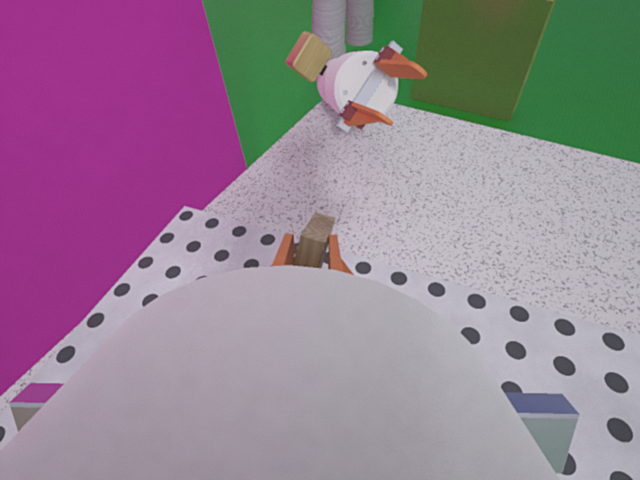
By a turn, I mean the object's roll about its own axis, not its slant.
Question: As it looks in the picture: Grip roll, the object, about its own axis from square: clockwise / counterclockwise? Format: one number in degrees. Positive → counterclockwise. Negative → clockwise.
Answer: -13
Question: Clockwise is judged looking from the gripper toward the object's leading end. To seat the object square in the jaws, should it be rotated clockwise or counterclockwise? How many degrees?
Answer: 13° counterclockwise
